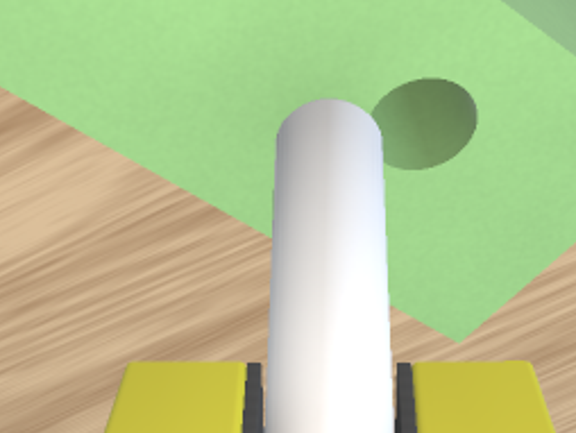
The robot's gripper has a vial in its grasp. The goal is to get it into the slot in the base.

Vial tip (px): (329, 138)
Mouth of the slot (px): (422, 125)
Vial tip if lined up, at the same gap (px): (428, 144)
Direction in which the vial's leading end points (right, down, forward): [0.01, -0.71, 0.70]
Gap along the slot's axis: 3.1 mm
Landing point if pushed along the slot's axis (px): (323, 119)
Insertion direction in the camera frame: [-0.16, -0.72, 0.68]
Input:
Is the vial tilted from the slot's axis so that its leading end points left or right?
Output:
Right
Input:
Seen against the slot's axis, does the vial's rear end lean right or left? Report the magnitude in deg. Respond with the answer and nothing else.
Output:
Left, 8.8°
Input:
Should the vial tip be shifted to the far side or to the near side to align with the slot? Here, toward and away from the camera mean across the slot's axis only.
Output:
Far side
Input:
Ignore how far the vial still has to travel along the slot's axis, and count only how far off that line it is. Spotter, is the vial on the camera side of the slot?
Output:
Yes
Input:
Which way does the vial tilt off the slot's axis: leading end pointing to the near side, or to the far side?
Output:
Far side
